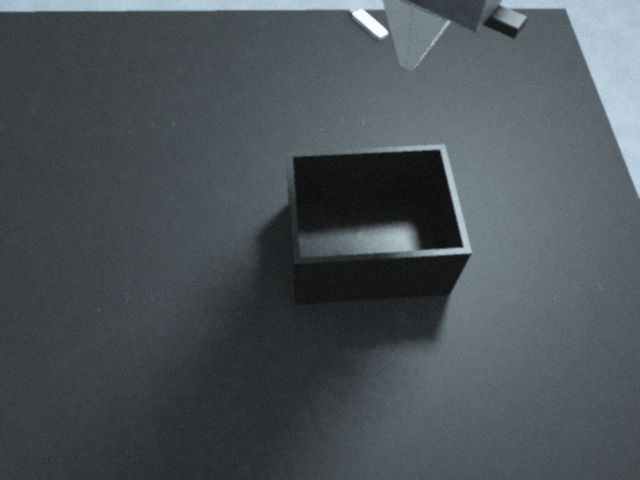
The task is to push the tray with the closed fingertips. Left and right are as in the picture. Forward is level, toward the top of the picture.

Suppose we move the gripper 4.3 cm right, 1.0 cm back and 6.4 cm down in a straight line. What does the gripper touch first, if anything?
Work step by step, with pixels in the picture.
Path of the gripper's tip: (411, 63) to (462, 151)
Height above the table: 13.1 cm to 6.7 cm
Nothing is in the way.
Answer: Nothing
